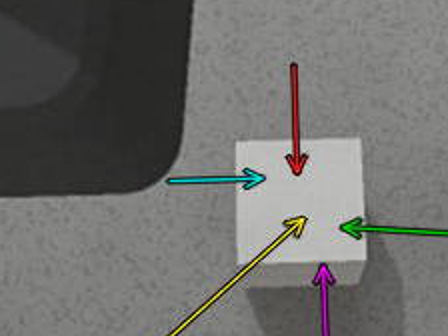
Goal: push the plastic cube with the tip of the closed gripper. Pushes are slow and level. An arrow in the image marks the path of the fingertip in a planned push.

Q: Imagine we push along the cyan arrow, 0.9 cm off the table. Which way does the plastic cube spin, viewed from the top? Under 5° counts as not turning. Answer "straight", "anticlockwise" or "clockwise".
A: clockwise
